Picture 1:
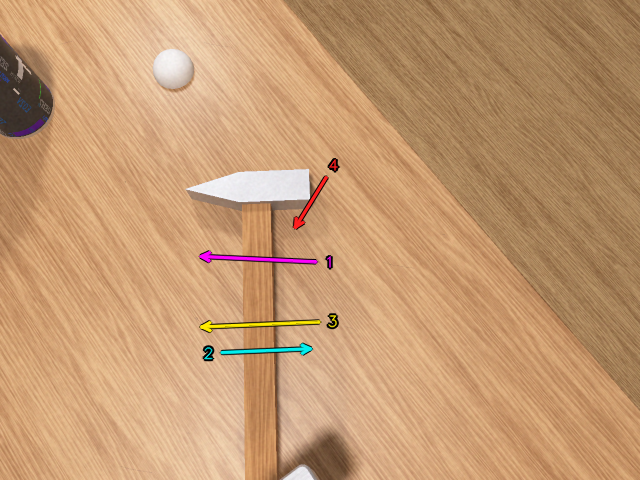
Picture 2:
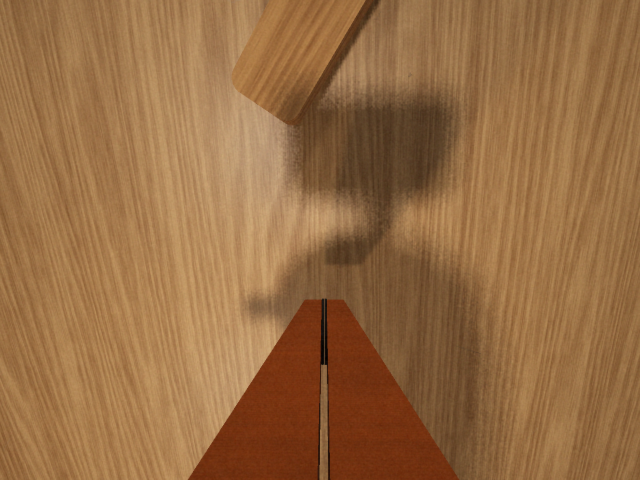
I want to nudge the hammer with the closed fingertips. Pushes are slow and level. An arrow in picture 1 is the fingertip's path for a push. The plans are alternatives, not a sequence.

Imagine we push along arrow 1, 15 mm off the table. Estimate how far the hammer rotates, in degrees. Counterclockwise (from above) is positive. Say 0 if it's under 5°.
-51

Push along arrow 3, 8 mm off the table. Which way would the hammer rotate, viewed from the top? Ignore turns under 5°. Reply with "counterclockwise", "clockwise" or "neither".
clockwise
